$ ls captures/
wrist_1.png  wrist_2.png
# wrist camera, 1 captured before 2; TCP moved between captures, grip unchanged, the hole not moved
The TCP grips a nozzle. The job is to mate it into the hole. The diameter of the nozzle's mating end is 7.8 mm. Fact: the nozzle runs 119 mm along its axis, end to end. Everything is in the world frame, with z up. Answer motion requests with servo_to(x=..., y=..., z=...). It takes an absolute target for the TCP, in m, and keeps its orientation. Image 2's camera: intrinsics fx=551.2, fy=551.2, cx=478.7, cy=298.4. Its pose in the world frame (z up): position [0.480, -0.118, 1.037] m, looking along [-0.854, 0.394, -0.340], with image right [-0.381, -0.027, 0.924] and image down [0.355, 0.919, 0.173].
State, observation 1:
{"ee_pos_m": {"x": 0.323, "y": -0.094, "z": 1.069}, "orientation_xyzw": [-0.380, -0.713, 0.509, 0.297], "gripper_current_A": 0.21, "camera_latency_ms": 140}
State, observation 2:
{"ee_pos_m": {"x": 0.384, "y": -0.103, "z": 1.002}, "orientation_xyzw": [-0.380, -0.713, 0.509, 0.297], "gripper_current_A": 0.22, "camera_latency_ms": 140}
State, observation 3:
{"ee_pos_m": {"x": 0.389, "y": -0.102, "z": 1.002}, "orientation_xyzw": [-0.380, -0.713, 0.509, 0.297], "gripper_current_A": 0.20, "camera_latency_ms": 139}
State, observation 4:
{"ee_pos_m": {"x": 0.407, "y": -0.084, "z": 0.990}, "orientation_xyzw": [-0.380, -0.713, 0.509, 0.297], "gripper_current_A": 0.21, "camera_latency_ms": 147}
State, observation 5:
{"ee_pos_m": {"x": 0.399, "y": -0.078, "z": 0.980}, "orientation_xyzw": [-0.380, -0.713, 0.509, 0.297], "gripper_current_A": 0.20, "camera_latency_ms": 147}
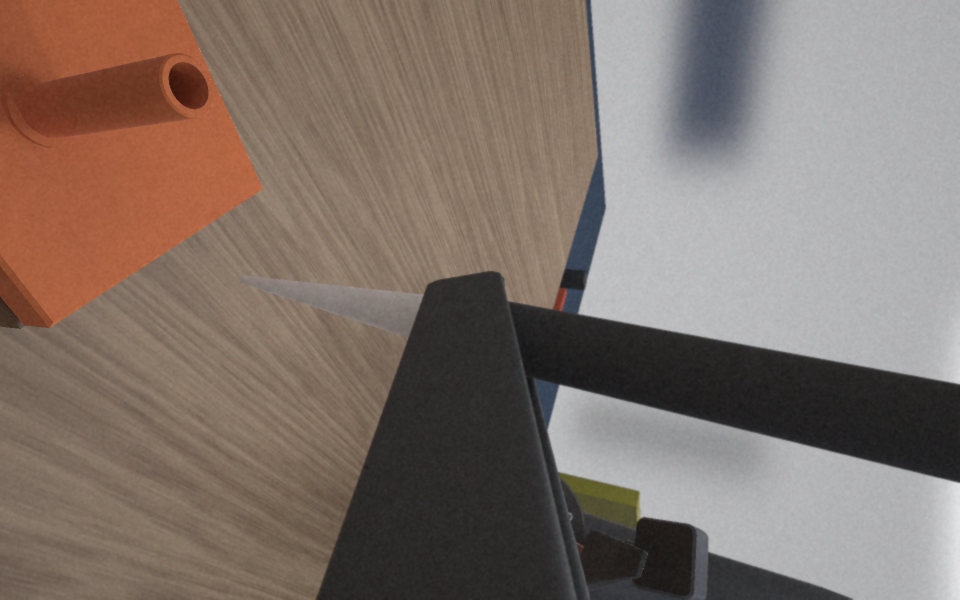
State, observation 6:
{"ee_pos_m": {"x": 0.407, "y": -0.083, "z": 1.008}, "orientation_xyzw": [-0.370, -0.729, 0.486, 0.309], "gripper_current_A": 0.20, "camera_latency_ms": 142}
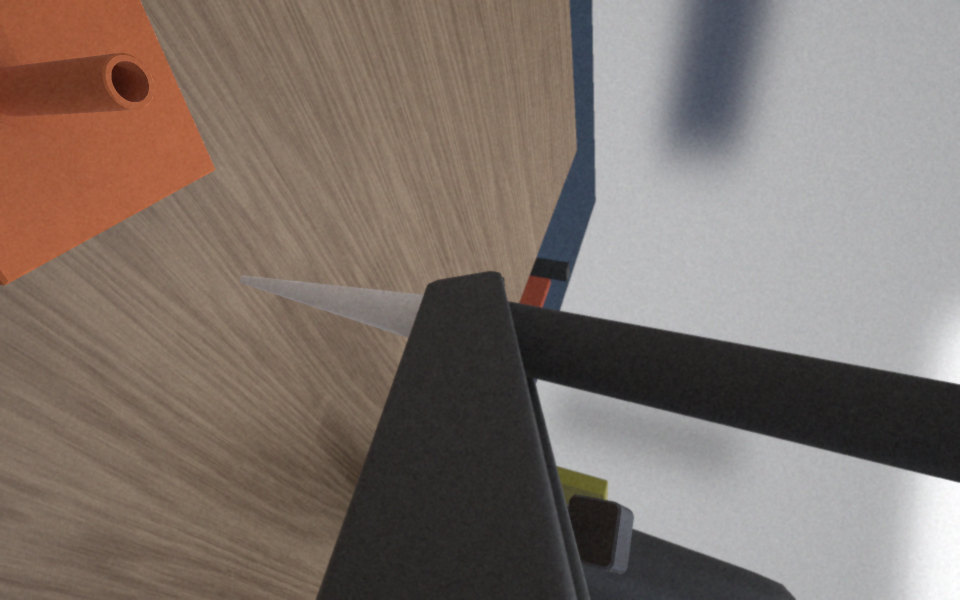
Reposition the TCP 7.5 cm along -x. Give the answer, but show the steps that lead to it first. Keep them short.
Now at {"x": 0.407, "y": -0.083, "z": 1.008}
Move by {"x": -0.075, "y": 0.000, "z": 0.000}
x: 0.407 - 0.075 = 0.332
y: -0.083 + 0.000 = -0.083
z: 1.008 + 0.000 = 1.008
Answer: servo_to(x=0.332, y=-0.083, z=1.008)

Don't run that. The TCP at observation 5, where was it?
{"x": 0.399, "y": -0.078, "z": 0.980}

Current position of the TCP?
{"x": 0.407, "y": -0.083, "z": 1.008}
